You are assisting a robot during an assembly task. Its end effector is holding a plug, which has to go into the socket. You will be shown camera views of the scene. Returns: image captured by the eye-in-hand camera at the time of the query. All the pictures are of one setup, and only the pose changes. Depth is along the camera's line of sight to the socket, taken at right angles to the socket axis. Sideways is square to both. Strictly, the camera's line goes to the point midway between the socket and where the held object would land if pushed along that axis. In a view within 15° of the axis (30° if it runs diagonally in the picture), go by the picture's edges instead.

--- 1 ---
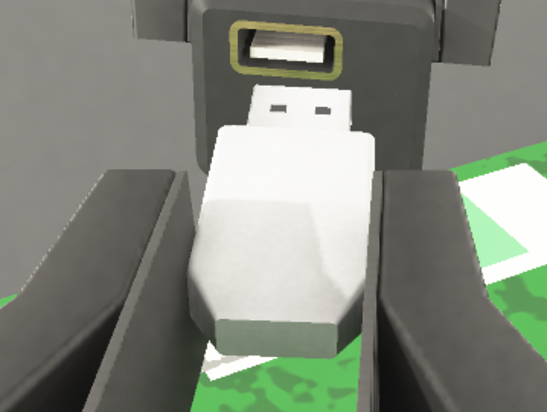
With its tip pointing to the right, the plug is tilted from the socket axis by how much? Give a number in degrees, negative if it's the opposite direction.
-3

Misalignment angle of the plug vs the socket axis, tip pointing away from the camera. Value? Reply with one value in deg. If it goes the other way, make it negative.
-5

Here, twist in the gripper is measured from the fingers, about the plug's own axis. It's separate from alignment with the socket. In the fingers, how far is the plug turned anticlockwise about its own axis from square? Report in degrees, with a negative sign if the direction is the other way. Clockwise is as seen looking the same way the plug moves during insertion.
-4

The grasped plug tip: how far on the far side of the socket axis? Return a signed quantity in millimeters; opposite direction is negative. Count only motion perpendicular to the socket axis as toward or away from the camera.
1.2

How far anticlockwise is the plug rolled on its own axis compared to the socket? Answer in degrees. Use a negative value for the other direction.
0

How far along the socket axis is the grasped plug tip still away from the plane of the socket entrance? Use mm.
11.8 mm

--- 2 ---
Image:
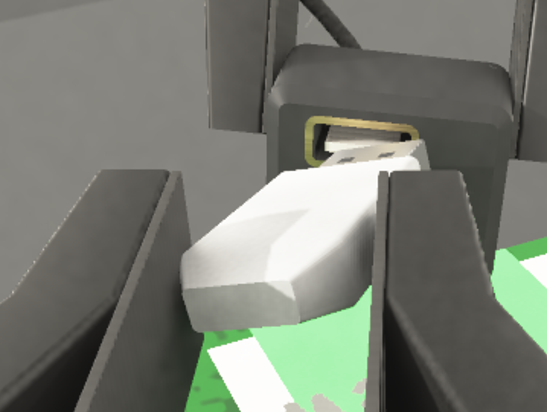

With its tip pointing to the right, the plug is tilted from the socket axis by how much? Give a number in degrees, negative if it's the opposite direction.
13

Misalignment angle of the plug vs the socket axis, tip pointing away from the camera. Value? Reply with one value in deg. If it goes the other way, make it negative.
4

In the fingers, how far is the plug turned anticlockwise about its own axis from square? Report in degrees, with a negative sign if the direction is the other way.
12

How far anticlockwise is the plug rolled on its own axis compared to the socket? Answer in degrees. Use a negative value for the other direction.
18

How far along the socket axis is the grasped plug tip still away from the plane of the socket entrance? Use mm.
3.5 mm

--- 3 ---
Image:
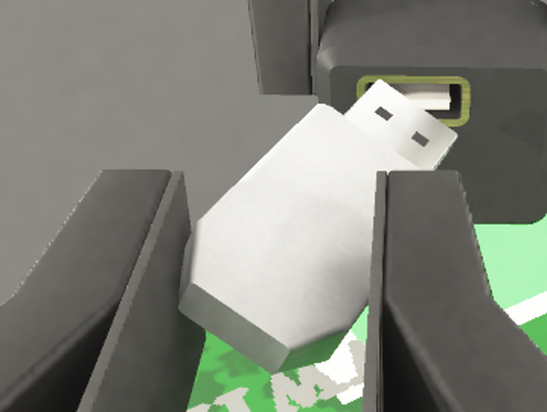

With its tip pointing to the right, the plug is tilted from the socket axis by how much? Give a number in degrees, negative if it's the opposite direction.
21

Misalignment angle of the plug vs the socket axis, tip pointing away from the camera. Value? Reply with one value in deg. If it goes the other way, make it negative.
1

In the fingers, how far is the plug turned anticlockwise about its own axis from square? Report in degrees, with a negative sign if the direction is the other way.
-28

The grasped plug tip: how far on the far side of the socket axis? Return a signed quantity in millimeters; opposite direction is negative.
-2.3

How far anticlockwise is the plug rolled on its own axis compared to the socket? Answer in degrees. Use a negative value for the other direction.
-27

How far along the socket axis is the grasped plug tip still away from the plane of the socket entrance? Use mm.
8.7 mm

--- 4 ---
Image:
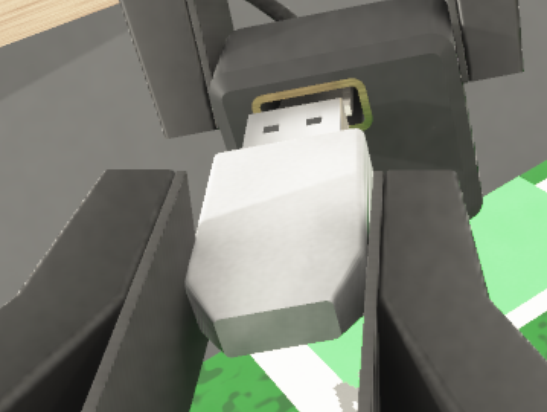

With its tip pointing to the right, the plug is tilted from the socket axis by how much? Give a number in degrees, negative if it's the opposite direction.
-2

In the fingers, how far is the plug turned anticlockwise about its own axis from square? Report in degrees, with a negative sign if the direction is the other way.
10

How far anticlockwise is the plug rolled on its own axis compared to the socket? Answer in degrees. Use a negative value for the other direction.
-1

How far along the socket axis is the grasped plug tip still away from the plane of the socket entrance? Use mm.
2.9 mm

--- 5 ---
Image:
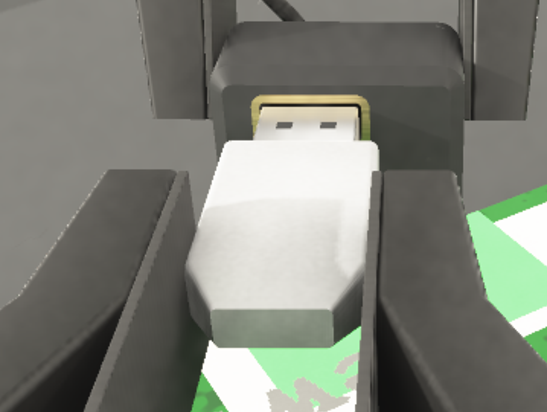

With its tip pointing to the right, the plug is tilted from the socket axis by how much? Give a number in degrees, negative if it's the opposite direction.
0

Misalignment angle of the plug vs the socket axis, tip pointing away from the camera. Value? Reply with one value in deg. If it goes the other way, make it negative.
0

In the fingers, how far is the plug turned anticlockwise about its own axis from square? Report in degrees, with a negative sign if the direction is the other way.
0

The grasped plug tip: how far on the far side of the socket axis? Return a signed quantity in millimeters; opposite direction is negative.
0.0

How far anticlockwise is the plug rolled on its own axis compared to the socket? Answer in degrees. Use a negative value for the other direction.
0

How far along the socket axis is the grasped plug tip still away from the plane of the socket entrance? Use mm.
0.1 mm

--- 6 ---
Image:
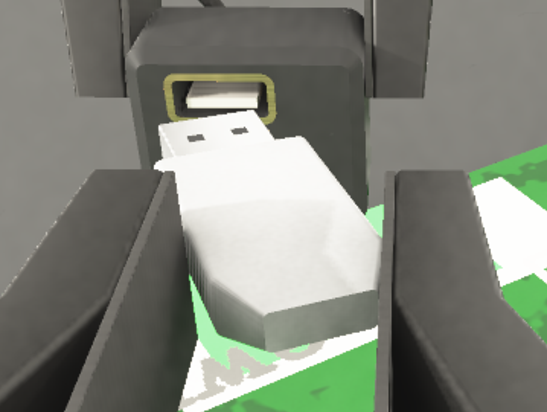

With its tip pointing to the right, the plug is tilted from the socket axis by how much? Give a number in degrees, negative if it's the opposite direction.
-20

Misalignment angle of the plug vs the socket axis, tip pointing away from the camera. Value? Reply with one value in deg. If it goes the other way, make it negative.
10

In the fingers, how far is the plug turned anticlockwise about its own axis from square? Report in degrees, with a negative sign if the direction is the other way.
0

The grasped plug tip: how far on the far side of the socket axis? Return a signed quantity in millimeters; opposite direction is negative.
-1.8

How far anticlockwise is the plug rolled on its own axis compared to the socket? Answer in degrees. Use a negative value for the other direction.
0

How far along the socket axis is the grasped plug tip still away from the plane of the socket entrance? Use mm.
14.1 mm

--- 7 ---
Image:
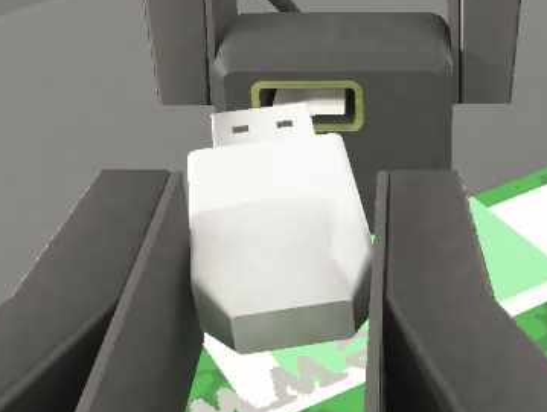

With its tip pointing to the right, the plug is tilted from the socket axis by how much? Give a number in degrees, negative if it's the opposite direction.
-10

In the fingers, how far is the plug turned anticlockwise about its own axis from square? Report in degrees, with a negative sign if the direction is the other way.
3

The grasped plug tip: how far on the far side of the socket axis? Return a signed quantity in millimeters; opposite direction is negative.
-0.4

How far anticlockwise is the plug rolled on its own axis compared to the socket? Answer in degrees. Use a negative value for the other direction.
2

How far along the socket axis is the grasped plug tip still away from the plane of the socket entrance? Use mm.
9.5 mm

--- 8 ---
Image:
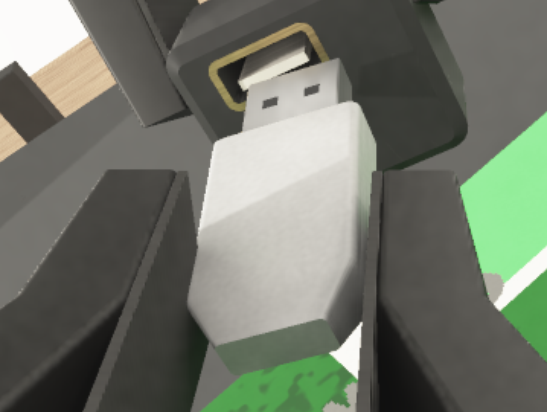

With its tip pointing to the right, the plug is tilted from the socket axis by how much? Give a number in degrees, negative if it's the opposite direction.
-4

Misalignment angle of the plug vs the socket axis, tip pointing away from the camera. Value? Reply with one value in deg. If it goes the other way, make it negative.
-9

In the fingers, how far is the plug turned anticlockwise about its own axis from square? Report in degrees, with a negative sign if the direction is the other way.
18

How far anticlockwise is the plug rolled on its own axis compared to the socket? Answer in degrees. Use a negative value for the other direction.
-7

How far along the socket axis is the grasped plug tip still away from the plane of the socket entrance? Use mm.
4.6 mm
